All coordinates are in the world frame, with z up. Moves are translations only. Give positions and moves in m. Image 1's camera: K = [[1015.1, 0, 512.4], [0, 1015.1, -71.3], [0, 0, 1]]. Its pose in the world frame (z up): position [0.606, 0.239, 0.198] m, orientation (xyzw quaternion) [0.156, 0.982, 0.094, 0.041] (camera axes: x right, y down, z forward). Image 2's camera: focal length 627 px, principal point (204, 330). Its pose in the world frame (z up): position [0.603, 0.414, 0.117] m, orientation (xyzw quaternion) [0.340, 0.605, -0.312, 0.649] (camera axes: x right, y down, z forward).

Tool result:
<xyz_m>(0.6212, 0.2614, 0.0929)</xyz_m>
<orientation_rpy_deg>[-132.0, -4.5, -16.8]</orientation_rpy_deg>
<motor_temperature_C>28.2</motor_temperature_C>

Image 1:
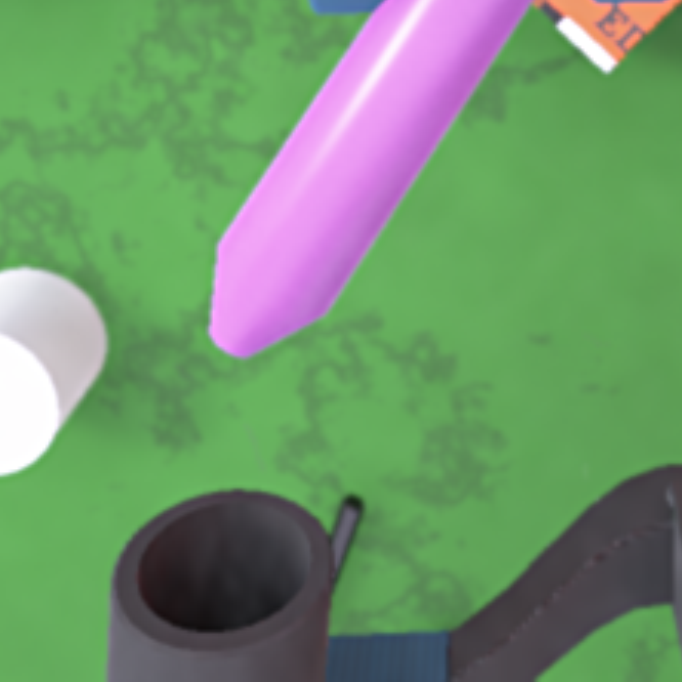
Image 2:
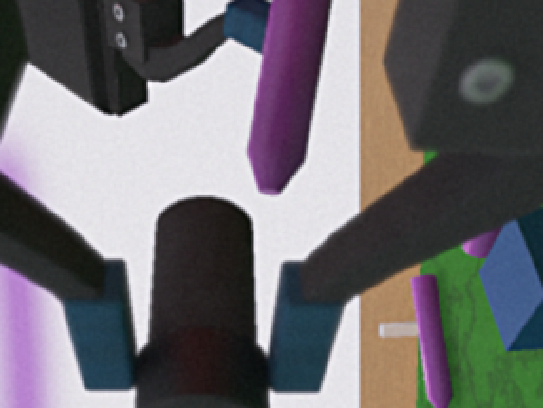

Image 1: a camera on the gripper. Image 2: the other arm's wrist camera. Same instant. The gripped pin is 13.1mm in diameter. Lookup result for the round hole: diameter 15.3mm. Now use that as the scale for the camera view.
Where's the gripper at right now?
(0.6212, 0.2614, 0.0929)
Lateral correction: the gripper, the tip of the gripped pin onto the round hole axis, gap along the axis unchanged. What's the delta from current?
(-0.0045, 0.0013, 0.0135)
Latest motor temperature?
28.2 C
